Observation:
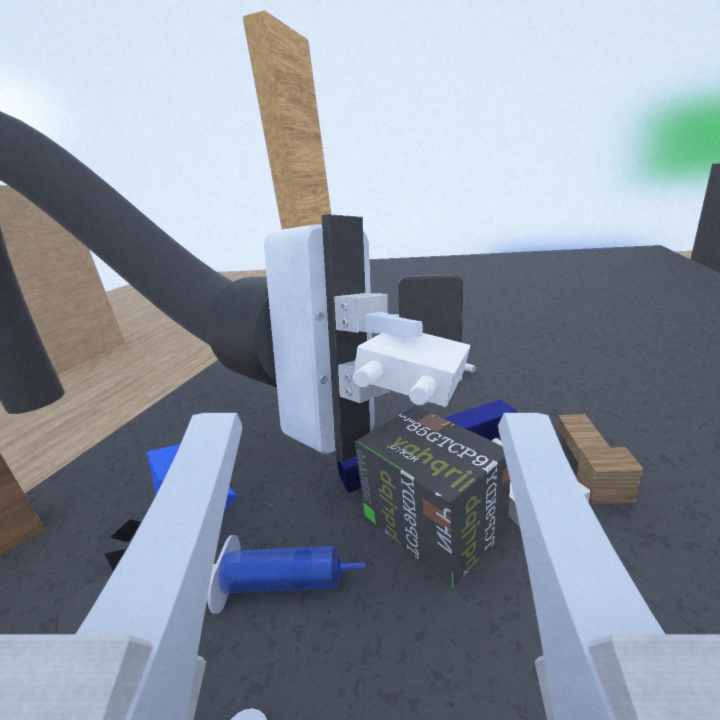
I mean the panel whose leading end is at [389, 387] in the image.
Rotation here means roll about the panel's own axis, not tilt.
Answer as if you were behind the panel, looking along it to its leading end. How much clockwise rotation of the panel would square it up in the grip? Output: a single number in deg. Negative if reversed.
13
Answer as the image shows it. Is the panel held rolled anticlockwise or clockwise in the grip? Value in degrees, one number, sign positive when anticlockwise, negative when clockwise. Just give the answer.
-13
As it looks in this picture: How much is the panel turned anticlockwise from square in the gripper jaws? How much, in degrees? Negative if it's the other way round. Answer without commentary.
-13
